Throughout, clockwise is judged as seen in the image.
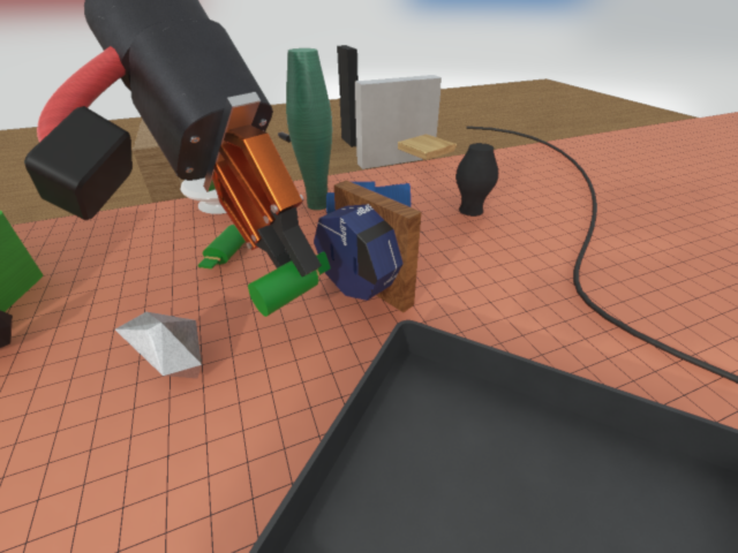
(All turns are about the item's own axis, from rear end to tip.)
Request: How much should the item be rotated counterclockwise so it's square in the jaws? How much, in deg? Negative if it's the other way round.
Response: 25.3

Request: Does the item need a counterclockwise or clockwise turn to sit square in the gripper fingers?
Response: Counterclockwise

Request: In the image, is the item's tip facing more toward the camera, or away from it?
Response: Away
